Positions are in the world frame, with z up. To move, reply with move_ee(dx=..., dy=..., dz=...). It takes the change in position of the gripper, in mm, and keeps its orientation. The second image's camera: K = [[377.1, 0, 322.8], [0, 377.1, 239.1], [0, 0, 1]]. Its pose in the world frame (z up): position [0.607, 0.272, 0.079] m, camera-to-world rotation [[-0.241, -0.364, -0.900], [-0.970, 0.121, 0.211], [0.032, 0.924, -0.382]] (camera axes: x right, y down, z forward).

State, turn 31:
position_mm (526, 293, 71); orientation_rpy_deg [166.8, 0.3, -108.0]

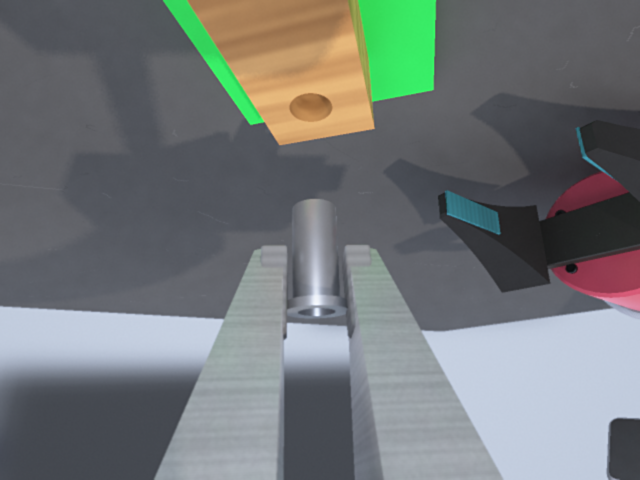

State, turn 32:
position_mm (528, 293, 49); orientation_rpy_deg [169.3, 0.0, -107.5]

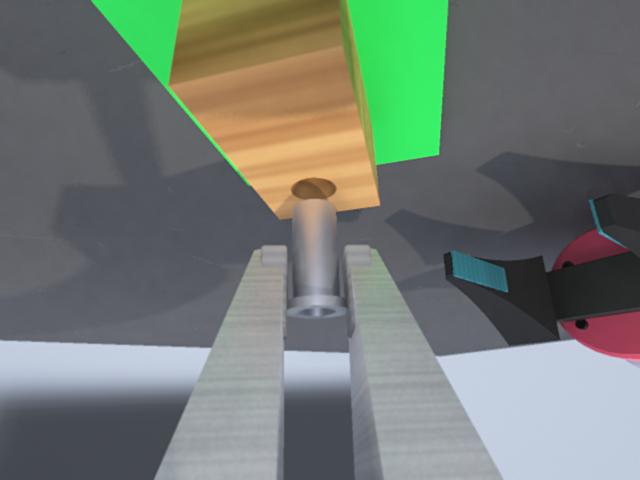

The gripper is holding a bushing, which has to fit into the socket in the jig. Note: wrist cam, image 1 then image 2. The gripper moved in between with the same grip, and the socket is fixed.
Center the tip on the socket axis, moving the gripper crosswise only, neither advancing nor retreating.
move_ee(dx=2, dy=-1, dz=0)
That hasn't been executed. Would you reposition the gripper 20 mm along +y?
move_ee(dx=0, dy=20, dz=0)
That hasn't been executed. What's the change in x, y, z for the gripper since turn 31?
(2, 0, -22)
